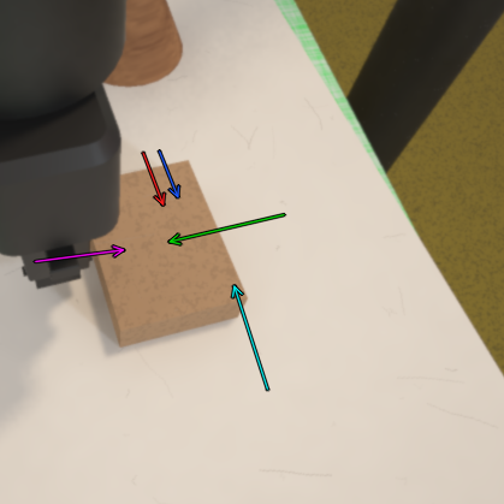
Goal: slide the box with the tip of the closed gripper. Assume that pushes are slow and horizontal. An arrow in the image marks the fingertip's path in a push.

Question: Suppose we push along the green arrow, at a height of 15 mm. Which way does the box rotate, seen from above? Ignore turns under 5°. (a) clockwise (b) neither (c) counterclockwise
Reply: b

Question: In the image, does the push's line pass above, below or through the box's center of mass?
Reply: Through it

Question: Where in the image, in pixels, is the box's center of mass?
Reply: (155, 249)

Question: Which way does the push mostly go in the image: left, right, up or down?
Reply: left
